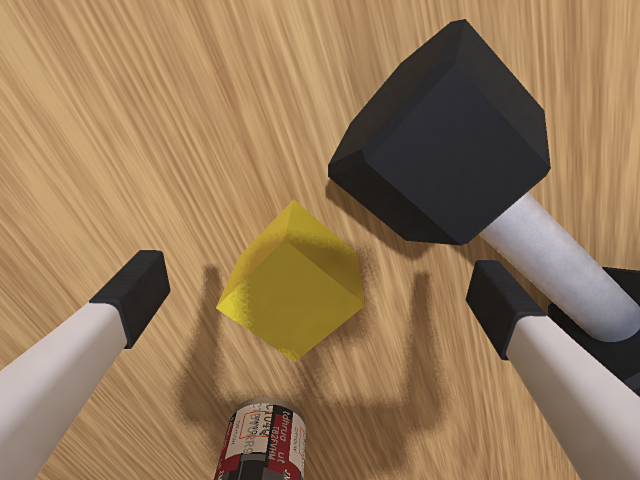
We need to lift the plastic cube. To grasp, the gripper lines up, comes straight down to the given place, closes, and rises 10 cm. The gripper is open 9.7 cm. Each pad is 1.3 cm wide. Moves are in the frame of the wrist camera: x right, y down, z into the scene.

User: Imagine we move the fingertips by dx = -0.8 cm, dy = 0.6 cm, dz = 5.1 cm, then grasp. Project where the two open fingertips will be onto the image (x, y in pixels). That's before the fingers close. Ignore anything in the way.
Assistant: (198, 273) and (404, 280)

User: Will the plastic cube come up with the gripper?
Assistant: Yes
